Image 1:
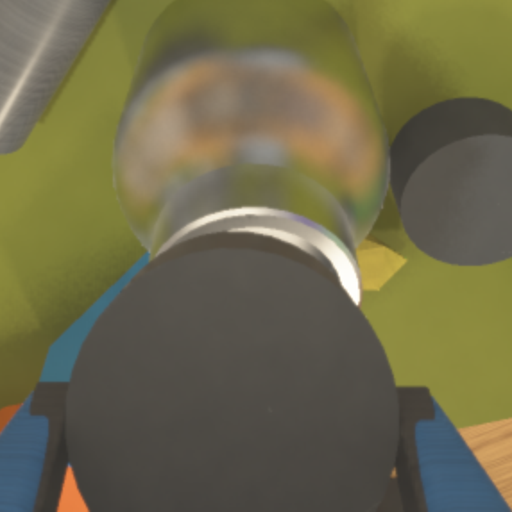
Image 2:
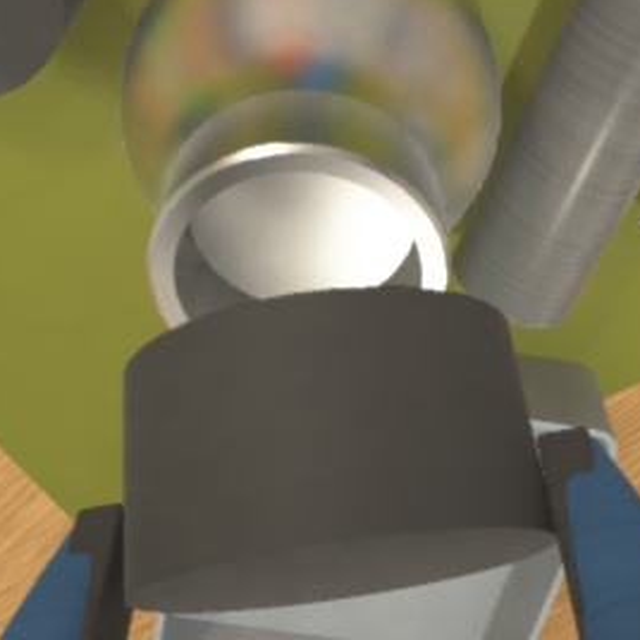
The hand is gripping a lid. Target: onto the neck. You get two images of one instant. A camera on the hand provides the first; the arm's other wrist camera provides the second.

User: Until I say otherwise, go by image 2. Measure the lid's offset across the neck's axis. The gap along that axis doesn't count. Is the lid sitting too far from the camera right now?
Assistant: No
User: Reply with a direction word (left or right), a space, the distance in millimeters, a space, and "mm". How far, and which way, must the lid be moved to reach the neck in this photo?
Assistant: left 4 mm
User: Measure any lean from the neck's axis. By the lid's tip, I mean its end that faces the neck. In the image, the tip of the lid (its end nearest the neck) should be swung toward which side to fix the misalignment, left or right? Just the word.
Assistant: right
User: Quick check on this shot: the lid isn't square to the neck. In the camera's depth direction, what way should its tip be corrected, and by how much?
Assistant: Away from the camera, 30.0°
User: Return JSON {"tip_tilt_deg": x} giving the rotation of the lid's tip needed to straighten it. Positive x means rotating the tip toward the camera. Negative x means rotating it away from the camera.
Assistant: {"tip_tilt_deg": -30.0}
